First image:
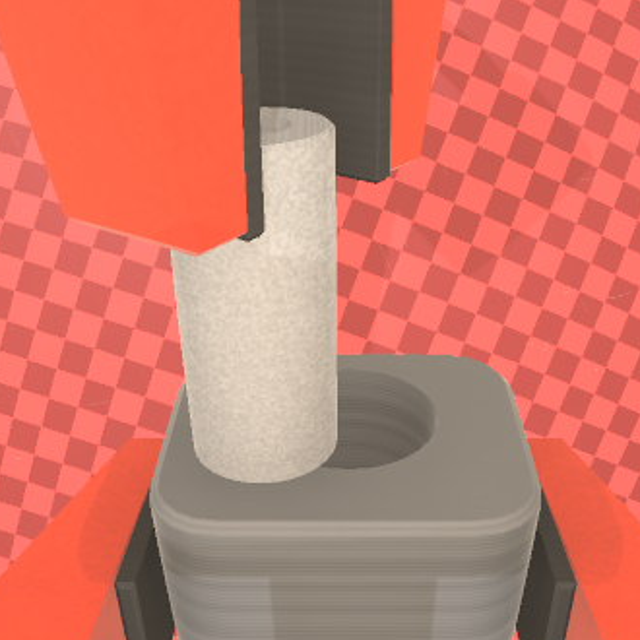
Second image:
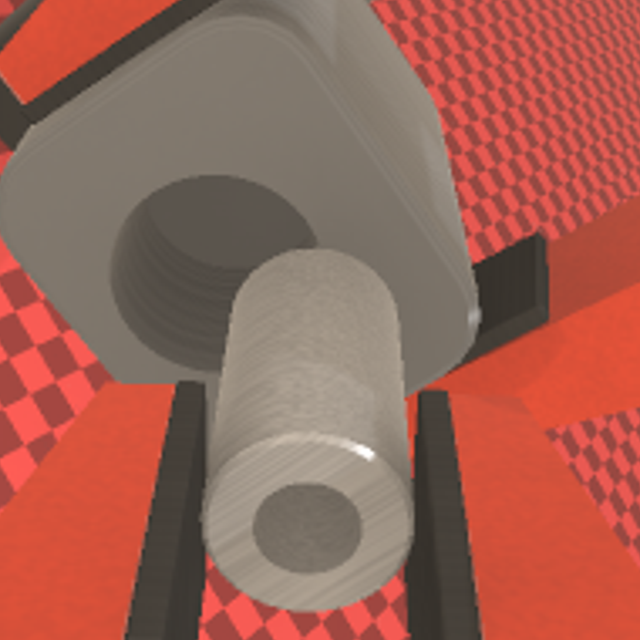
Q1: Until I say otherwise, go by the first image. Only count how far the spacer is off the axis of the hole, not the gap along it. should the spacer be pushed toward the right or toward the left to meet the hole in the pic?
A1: toward the right
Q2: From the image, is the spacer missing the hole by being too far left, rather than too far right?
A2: Yes
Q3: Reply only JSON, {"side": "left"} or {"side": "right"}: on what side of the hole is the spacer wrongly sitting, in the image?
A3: {"side": "left"}
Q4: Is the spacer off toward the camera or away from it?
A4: toward
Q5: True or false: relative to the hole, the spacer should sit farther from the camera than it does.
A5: True
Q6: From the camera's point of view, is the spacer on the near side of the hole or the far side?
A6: The near side.
